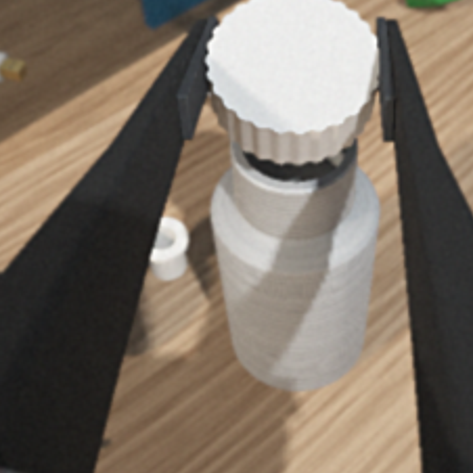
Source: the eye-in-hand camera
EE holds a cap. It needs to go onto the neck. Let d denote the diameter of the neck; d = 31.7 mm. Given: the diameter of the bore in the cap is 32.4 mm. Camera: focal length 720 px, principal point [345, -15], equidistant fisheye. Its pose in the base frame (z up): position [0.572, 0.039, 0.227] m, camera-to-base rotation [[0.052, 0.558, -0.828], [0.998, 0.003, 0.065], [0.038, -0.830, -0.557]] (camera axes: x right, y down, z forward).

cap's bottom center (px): [292, 91]
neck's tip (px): [294, 142]
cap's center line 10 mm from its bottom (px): [293, 66]
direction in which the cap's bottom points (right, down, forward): [-0.08, 0.67, 0.74]
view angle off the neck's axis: 44°
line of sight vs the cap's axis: 33°
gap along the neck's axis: 17.0 mm
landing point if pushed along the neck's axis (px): [293, 142]
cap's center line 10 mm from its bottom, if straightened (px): [292, 58]

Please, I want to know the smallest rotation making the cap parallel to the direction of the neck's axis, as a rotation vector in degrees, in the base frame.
[2, -14, 0]

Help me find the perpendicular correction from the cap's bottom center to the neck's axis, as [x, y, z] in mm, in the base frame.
[0.2, 0.2, 0.0]

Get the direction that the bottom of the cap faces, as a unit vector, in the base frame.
[-0.25, -0.03, -0.97]

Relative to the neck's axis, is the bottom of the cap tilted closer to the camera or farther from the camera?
farther

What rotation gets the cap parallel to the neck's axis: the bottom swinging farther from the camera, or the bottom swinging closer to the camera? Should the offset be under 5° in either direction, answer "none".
closer

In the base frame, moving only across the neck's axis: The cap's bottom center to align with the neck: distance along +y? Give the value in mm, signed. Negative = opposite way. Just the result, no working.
+0.2
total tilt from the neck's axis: 14°
